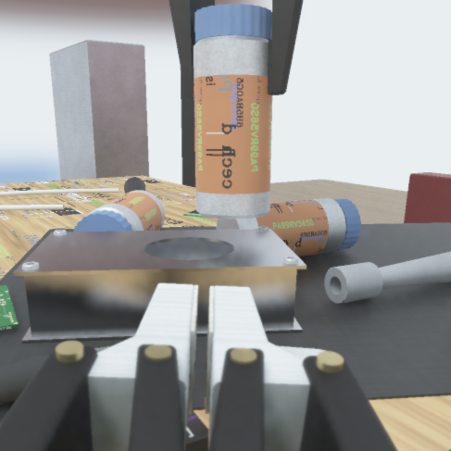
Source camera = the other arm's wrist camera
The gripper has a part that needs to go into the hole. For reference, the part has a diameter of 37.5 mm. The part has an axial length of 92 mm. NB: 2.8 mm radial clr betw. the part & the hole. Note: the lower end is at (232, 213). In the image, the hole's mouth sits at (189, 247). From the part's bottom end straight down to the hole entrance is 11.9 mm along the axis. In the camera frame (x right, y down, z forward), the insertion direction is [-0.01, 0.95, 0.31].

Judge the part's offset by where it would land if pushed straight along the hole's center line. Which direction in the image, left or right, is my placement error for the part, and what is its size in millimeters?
Right, 21.5 mm
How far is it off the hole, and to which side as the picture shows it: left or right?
21.5 mm to the right
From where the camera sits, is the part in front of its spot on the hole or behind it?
behind
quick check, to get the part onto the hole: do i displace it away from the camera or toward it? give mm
toward the camera, 23.4 mm
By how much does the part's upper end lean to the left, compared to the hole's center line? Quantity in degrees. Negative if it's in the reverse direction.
0.7
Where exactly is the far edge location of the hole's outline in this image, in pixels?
(191, 237)
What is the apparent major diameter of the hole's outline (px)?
91 px
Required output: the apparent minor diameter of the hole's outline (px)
23 px
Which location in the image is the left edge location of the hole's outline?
(143, 247)
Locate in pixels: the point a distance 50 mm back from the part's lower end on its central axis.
(233, 110)
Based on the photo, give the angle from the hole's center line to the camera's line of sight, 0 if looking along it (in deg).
75.6°
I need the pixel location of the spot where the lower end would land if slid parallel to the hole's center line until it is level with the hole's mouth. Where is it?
(232, 236)
